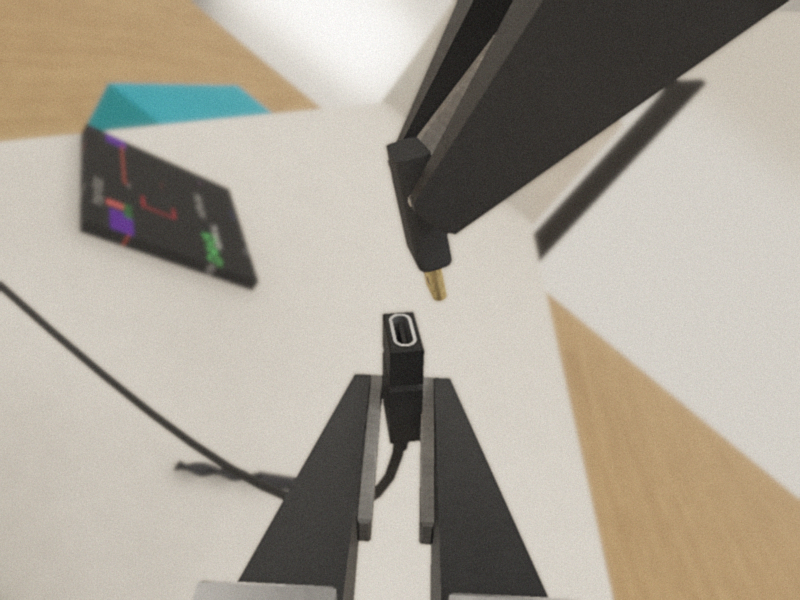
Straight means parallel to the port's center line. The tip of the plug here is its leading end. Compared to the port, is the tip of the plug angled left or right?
Right.
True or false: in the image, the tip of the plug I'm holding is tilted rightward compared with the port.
True
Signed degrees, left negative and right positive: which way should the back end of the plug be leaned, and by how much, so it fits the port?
+13°
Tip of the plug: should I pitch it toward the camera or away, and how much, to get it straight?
Away, 4°
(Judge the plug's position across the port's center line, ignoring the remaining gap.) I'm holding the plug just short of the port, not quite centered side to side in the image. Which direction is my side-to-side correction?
Leftward.
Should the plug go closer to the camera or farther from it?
Closer
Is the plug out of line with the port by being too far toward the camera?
No
